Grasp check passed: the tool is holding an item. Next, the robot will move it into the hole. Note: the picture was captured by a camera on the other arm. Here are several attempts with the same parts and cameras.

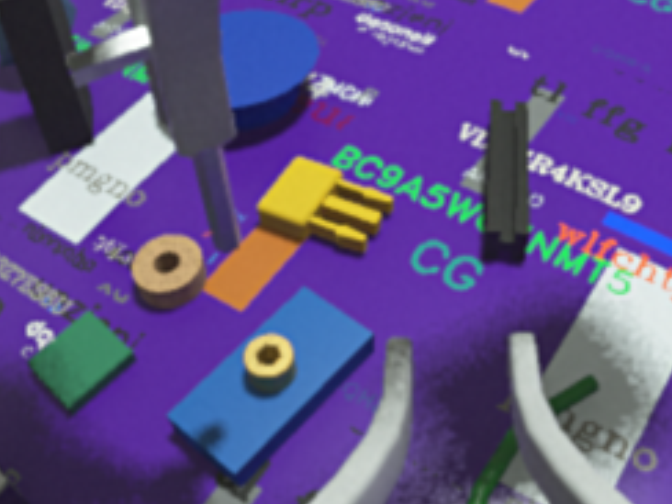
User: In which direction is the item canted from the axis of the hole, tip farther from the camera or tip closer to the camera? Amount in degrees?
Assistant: Farther, 1 degree
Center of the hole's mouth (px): (268, 354)
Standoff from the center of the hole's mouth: 46.9 mm

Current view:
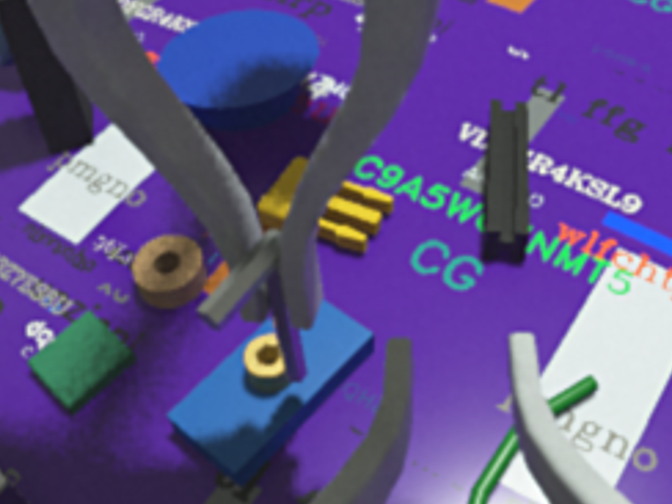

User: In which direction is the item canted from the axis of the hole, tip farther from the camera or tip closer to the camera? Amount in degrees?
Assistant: Farther, 6 degrees
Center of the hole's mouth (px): (268, 354)
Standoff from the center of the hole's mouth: 1.6 mm

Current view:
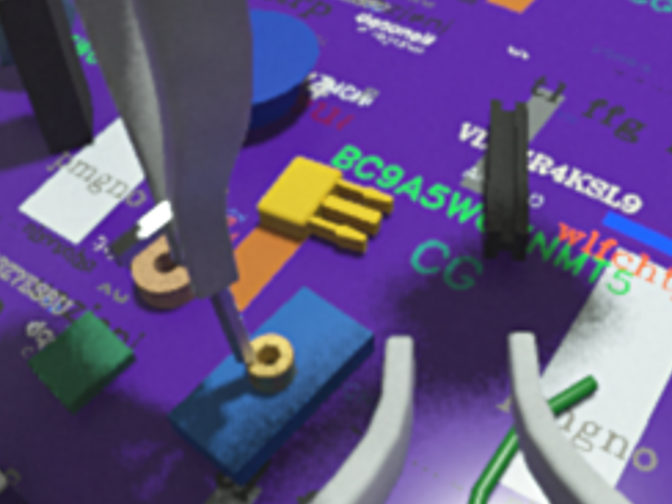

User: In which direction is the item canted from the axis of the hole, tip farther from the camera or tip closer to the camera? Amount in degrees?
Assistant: Closer, 5 degrees
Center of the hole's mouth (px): (268, 354)
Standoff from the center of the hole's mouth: 1.8 mm

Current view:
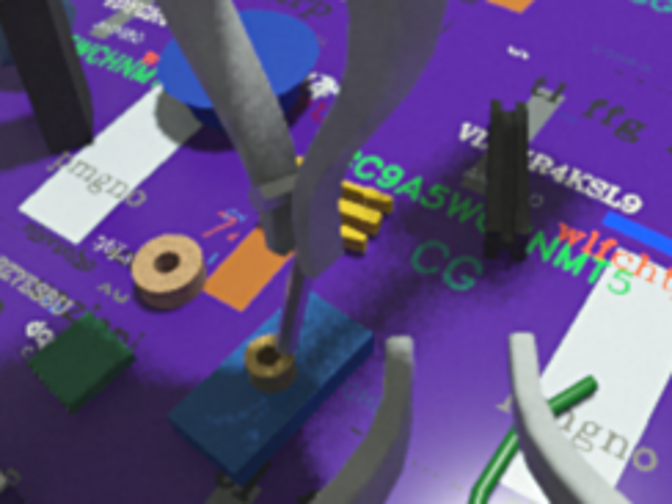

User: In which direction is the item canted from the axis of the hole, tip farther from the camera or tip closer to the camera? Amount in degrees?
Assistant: Closer, 7 degrees
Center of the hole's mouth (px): (268, 354)
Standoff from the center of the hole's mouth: 1.0 mm

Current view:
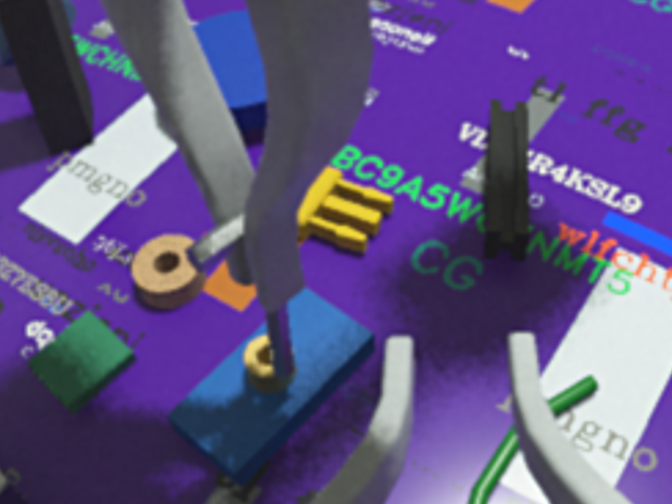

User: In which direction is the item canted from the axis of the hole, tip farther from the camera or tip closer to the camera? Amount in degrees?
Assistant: Closer, 4 degrees
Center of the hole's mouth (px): (268, 354)
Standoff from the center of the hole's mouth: 0.4 mm
